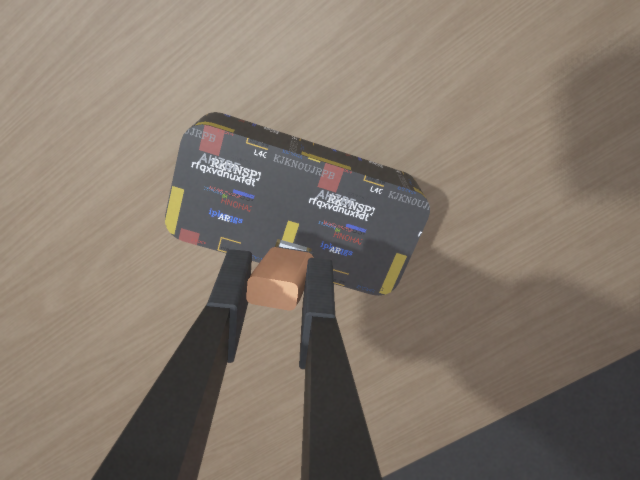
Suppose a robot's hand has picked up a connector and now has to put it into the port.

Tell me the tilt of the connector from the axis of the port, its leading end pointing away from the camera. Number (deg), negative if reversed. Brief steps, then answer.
Leading end at (294, 254)
30 mm back along its center line: (279, 280)
If it were straight, that would be at (290, 292)
The difference has a component of 9.8 px nearer to the camera
At about 2.41 px/mm, that's 9.8 / 2.41 = 4.1 mm
Its rear end leans asin(4.1 / 30) = 8° that way, so its leading end points further from the camera
Answer: 8

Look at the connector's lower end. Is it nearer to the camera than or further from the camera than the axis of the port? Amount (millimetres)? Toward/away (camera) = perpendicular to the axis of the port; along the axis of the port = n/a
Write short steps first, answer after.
Leading end at (294, 254), port at (292, 249)
Gap along the axis ≈ 16.5 mm
Pushed straight in, it lands at (296, 238)
Its miss has a component of 11.2 px nearer to the camera
Scale that way ≈ 2.0 px/mm
Offset = 11.2 / 2.0 = 5.6 mm
Answer: nearer, 5.6 mm

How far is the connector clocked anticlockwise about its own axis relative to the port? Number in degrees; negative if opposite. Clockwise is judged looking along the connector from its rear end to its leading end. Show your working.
Across its leading end, its midline runs from (276, 252) to (312, 257)
Matched to the port, that would run from (277, 248) to (312, 261)
So it's rolled about 11° anticlockwise
Answer: 11

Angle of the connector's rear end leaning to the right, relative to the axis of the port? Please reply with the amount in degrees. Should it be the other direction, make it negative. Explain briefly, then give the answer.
Leading end at (294, 254)
30 mm back along its center line: (279, 280)
If it were straight, that would be at (290, 292)
The difference has a component of 12.4 px to the left
At about 2.78 px/mm, that's 12.4 / 2.78 = 4.5 mm
Its rear end leans asin(4.5 / 30) = 9° that way, so its leading end points to the right
Answer: -9

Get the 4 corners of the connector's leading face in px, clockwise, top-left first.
(277, 246), (313, 252), (312, 263), (275, 257)

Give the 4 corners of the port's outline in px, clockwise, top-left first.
(277, 238), (312, 248), (308, 259), (273, 250)

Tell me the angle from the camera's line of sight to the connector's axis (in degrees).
21 deg

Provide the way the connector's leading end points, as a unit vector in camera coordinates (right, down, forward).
[0.12, -0.27, 0.96]

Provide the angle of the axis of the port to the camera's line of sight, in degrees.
26 deg

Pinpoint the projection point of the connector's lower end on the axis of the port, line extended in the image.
(291, 266)
